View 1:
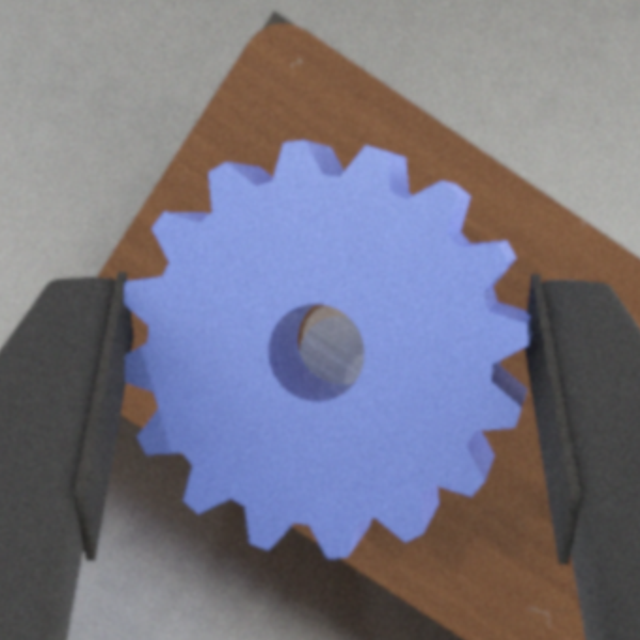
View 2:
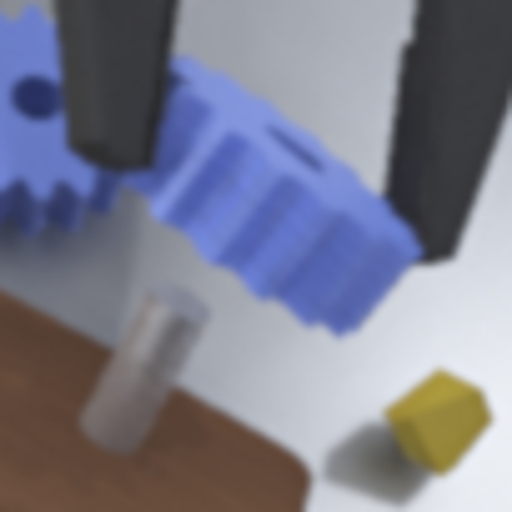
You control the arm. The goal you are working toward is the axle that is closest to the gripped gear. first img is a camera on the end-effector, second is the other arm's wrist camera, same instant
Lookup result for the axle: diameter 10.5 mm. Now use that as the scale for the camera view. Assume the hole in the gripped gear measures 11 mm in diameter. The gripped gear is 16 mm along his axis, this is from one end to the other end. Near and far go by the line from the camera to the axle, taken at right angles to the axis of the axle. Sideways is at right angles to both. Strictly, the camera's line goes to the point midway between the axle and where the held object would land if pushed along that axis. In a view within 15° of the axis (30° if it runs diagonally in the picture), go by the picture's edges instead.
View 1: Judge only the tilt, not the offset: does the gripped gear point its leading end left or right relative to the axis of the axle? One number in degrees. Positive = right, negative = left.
11

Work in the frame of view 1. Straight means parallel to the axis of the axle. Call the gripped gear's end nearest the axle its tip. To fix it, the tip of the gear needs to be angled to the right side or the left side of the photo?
It needs to be angled to the left side.

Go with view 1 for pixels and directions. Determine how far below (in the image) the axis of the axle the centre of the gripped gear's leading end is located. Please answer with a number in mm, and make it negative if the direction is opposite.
-3.5

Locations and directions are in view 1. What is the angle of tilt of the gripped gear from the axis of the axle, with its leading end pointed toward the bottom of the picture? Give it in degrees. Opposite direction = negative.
0

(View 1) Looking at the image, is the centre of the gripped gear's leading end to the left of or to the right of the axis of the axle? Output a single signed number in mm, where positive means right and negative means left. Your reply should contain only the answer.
0.2
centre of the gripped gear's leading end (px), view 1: (341, 340)
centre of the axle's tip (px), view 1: (338, 355)
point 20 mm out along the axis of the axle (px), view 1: (339, 373)
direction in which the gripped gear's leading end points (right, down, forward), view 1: [0.20, -0.12, 0.97]
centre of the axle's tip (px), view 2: (181, 300)
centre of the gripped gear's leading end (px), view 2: (232, 232)
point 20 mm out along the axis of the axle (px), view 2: (239, 192)
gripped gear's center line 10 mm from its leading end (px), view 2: (272, 180)
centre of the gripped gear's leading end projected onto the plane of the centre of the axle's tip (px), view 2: (188, 313)
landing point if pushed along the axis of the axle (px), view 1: (340, 329)

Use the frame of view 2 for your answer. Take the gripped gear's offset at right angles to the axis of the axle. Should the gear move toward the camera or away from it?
away

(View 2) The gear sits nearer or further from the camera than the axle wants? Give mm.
Nearer, 3.0 mm.
